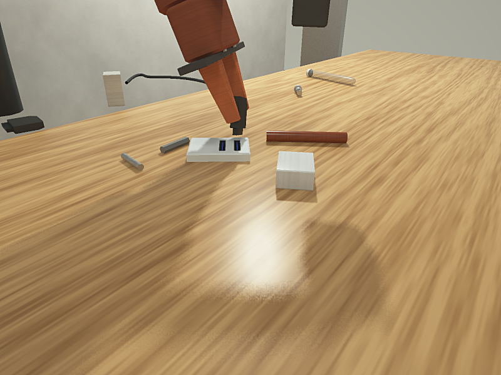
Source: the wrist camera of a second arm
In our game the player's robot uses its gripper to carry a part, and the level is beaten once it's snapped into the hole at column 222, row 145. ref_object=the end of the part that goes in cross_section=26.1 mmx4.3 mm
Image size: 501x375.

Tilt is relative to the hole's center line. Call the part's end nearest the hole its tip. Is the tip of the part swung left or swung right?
It's swung left.
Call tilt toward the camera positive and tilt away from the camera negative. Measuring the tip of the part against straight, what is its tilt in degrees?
+16.6°
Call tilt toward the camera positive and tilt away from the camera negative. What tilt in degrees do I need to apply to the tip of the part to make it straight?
-16.6°
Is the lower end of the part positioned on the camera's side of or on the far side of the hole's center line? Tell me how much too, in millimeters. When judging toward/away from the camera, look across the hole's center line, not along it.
Hard to tell from this view: somewhere between 7 mm to the far side and 19 mm to the far side. I'd look again from closer, or from another side.
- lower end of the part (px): (237, 134)
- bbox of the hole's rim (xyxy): [219, 140, 225, 150]
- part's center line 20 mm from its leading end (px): (238, 114)
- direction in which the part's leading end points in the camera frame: [-0.07, 0.98, 0.18]
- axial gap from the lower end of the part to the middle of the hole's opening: 5 mm
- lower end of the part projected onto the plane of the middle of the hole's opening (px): (237, 139)
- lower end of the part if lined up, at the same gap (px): (222, 140)
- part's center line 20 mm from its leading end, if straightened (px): (237, 115)
